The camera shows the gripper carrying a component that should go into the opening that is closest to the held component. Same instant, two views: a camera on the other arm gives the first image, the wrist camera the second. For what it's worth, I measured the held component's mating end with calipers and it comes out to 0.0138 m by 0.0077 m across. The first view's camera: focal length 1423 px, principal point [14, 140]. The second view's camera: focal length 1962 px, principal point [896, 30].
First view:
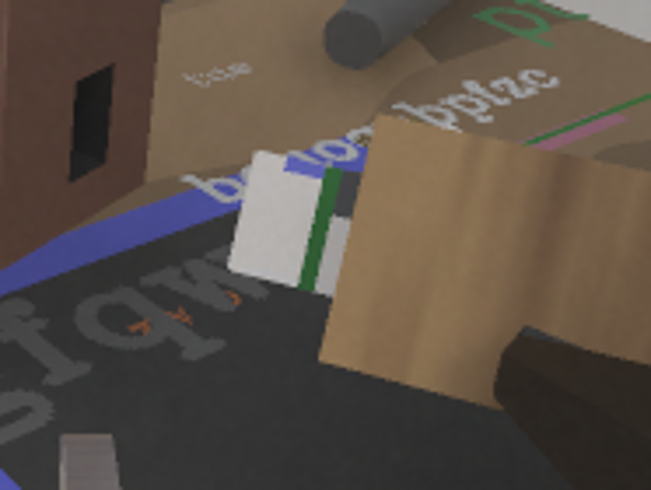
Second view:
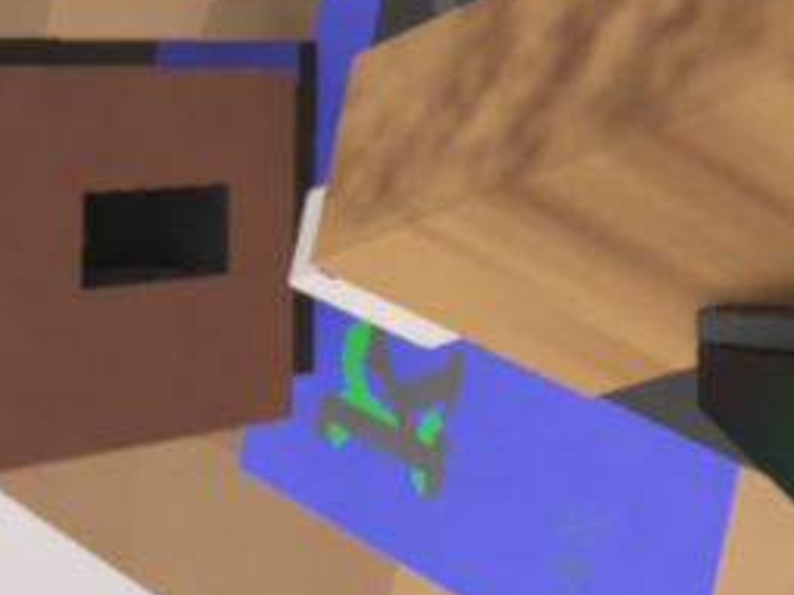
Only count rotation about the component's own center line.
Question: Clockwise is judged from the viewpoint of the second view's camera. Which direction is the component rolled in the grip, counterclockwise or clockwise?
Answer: Clockwise
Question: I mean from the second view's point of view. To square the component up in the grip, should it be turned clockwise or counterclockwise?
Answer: Counterclockwise
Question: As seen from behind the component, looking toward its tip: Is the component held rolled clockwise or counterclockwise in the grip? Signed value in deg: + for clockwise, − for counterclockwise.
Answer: +28
